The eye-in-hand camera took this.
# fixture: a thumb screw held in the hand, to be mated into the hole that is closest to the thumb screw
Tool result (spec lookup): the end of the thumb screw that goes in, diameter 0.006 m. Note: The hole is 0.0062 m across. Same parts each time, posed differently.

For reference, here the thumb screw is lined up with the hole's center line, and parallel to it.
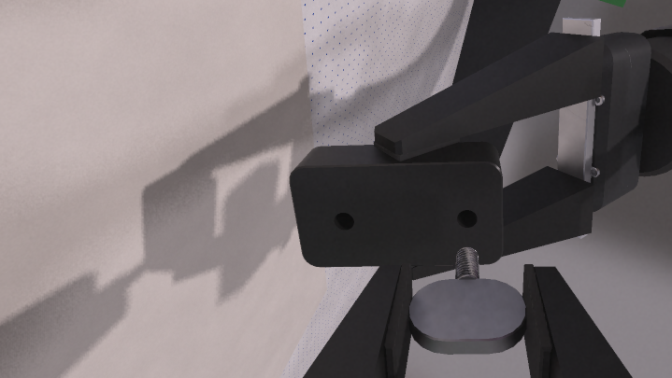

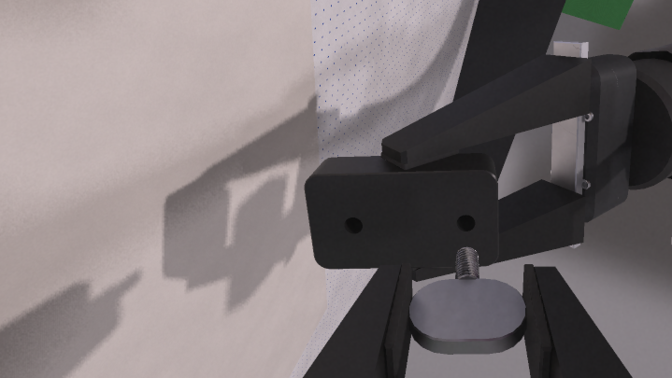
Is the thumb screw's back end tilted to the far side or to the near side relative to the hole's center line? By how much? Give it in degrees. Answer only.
3 degrees to the far side
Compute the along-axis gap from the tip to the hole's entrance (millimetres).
28.7

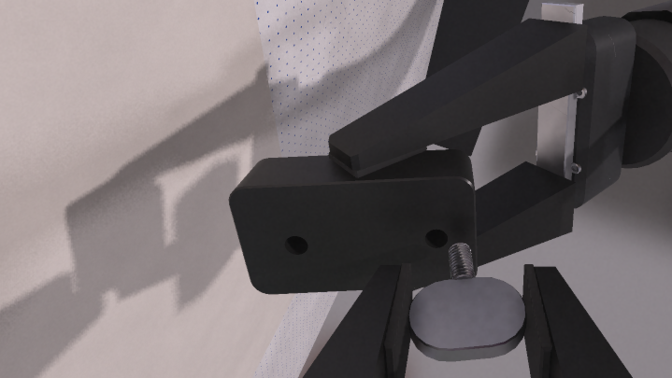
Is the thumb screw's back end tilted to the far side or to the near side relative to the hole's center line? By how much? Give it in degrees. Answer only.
4 degrees to the far side
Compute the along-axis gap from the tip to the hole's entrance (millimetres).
4.1

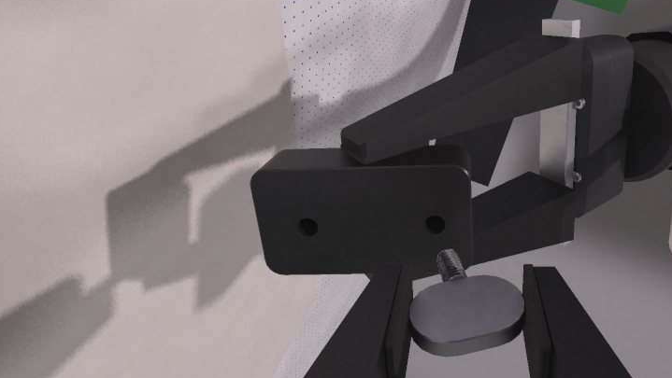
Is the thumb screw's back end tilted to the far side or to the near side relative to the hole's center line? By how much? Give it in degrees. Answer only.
2 degrees to the near side
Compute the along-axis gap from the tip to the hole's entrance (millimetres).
13.5

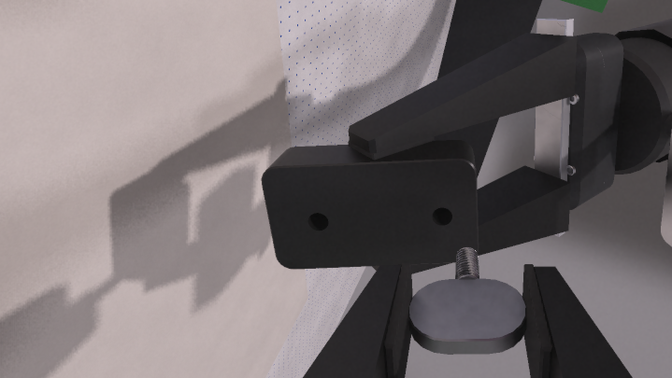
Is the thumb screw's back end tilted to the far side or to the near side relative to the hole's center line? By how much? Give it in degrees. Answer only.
1 degree to the far side
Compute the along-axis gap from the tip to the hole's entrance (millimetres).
18.5

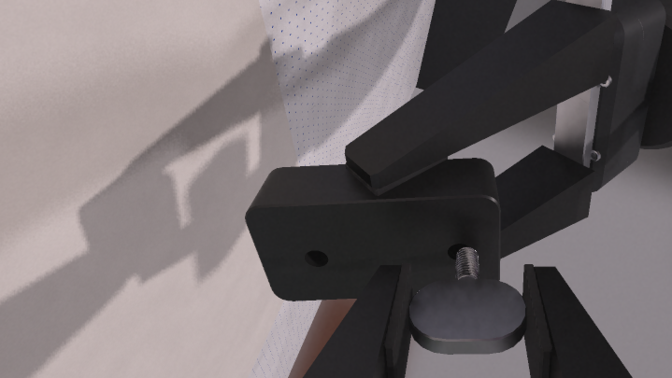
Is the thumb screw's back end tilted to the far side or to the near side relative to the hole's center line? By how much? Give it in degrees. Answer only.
11 degrees to the near side
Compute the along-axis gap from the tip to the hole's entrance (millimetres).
0.7

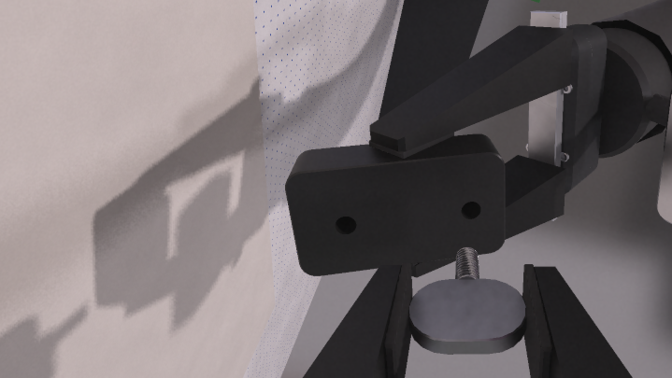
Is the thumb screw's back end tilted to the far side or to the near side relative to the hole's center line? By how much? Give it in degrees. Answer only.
3 degrees to the near side
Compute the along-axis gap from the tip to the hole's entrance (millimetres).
19.8

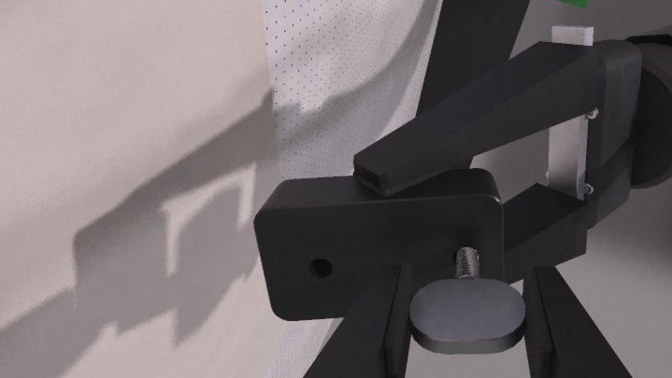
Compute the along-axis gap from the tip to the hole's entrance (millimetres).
1.1
